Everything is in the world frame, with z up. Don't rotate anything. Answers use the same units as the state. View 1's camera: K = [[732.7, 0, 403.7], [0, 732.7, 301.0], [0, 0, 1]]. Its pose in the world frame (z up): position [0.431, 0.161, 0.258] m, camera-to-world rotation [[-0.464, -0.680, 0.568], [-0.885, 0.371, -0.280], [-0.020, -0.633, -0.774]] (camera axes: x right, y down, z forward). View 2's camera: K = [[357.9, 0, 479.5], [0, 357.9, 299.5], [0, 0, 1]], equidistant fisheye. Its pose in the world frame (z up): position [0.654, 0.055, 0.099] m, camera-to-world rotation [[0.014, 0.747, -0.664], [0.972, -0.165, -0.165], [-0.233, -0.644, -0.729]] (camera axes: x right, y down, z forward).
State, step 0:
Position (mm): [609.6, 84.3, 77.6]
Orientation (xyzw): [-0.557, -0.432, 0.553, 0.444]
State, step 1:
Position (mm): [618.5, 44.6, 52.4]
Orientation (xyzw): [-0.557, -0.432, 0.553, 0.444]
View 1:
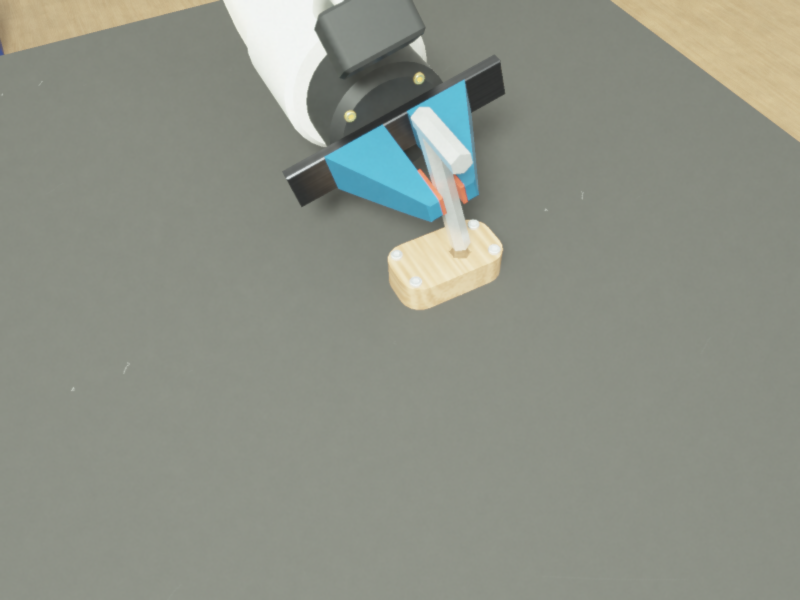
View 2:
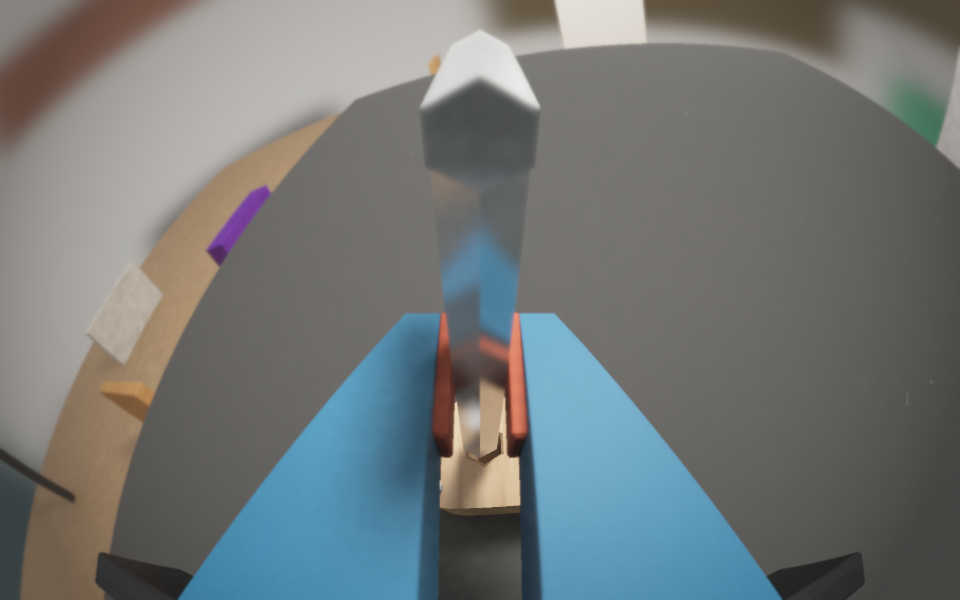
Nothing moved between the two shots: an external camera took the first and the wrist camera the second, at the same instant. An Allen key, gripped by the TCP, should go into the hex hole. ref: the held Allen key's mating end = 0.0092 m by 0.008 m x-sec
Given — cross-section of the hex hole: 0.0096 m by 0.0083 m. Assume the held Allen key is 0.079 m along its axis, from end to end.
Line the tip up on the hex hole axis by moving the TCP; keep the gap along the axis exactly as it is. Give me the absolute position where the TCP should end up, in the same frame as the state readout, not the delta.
[618.5, 44.7, 52.4]
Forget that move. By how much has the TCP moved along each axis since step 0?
[8.9, -39.7, -25.2]
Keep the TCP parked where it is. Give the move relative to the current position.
[0.0, 0.0, 0.0]
